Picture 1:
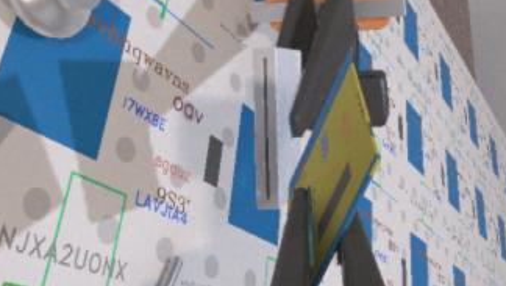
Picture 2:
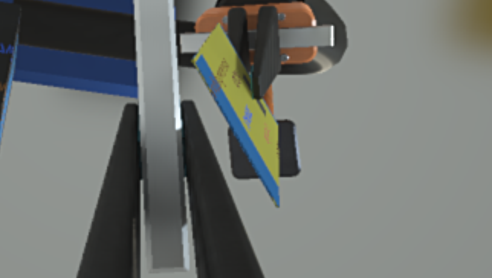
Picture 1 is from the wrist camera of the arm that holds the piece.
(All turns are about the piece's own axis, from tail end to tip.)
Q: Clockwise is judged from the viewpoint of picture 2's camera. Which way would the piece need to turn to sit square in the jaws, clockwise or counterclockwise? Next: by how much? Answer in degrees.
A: 26° clockwise
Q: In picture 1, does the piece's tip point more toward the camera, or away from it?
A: Away
